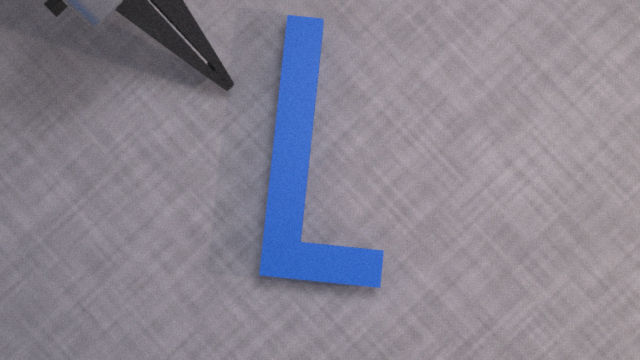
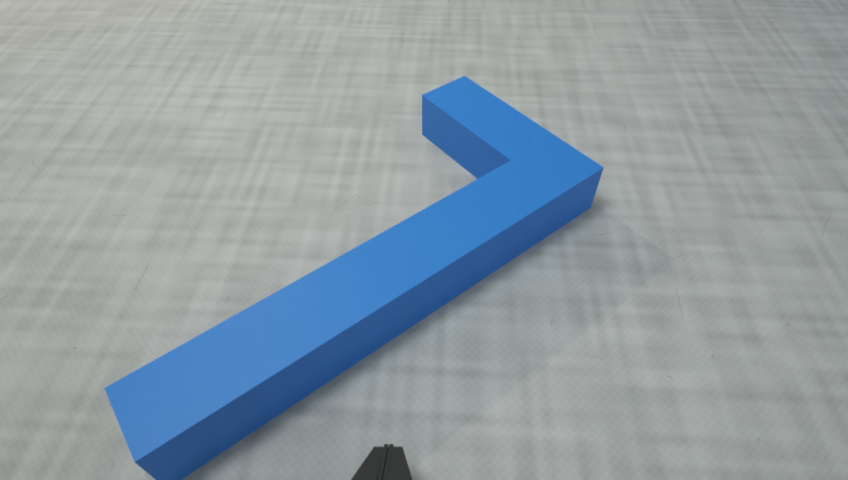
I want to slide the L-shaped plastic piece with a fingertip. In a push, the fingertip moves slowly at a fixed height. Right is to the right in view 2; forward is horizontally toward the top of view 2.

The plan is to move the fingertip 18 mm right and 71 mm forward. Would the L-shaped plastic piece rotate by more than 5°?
No.

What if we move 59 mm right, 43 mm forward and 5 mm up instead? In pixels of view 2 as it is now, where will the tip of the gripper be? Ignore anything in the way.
(592, 312)
